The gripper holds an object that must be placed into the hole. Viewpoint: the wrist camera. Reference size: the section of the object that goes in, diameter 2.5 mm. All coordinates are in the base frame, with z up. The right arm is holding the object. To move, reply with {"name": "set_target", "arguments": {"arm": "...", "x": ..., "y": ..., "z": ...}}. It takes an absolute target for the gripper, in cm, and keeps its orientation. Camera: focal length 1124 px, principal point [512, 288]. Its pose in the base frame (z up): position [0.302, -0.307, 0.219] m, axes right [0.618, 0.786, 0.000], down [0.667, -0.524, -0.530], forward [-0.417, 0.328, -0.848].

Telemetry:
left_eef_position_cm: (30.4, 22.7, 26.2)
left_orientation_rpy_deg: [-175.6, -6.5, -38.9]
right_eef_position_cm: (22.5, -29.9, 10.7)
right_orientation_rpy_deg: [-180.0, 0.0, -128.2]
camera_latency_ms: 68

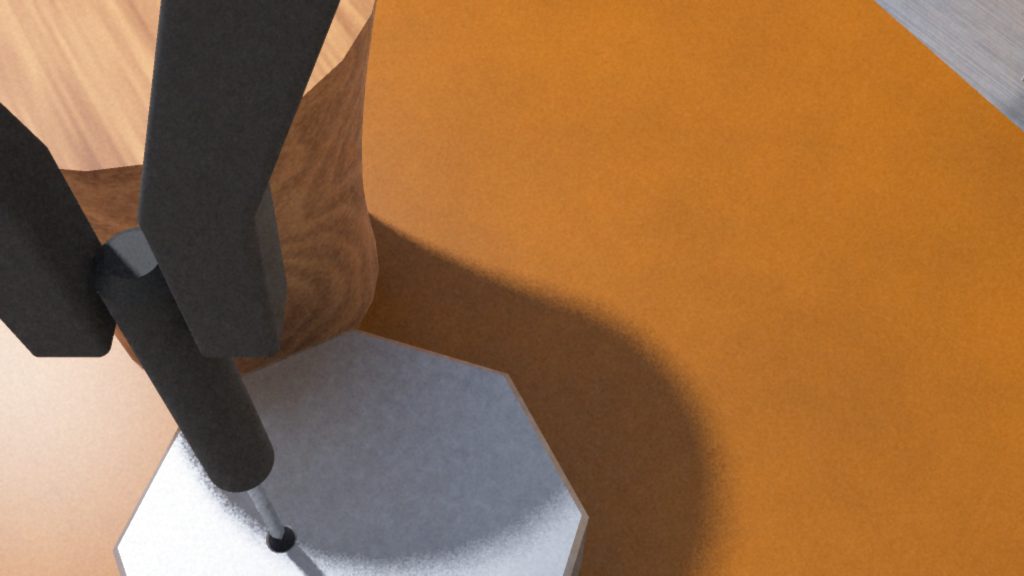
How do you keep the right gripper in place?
{"name": "set_target", "arguments": {"arm": "right", "x": 22.5, "y": -29.9, "z": 10.7}}

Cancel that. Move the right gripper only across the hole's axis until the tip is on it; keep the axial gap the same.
{"name": "set_target", "arguments": {"arm": "right", "x": 22.5, "y": -29.9, "z": 10.7}}

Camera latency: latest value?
68 ms
